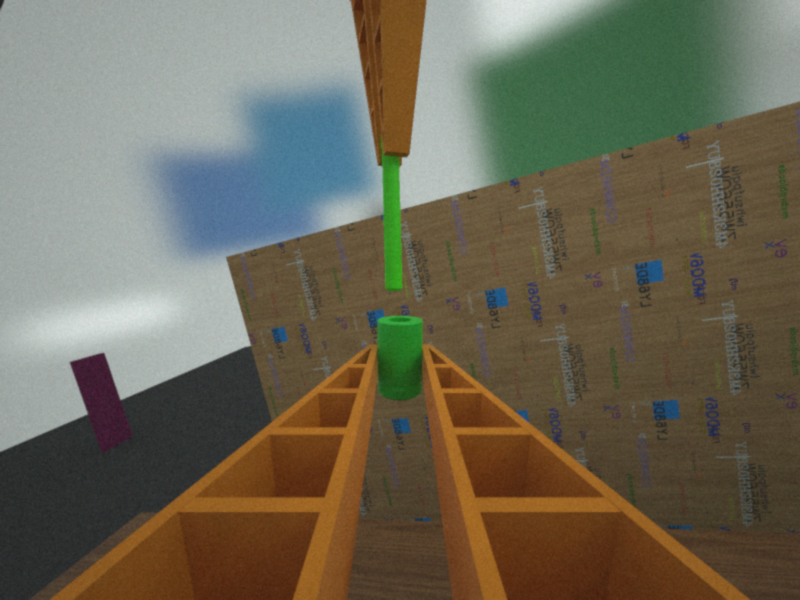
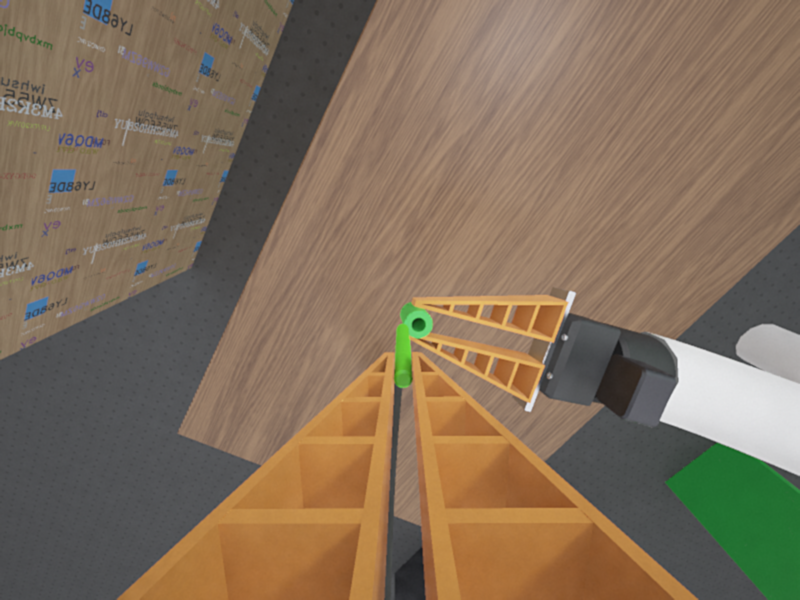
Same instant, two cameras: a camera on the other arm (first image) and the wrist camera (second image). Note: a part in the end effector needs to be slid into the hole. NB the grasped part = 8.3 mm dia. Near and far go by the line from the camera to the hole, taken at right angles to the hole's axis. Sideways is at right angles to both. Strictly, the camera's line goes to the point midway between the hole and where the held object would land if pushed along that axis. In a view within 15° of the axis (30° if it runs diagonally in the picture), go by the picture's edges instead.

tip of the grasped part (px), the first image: (393, 290)
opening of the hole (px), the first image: (400, 319)
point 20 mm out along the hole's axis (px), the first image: (400, 275)
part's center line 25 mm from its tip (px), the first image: (392, 239)
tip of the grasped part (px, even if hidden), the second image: (402, 329)
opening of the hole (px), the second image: (418, 324)
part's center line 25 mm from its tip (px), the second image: (402, 340)
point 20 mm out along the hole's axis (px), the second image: (423, 332)
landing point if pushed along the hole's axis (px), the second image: (401, 324)
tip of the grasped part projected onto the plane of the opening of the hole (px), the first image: (394, 314)
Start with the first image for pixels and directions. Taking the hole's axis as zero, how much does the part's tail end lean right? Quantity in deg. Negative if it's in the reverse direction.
-1
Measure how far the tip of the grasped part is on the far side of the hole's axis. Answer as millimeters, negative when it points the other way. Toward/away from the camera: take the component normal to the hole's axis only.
12.4
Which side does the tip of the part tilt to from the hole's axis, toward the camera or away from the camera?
toward
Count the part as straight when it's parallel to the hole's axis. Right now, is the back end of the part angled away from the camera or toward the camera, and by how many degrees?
Away from the camera, 6 degrees
